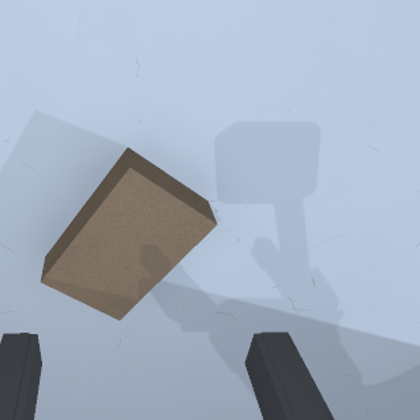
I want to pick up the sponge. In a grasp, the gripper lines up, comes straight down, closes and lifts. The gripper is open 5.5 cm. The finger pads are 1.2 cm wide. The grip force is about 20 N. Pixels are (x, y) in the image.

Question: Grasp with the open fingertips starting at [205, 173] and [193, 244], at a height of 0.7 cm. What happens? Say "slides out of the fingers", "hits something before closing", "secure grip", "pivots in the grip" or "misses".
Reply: slides out of the fingers
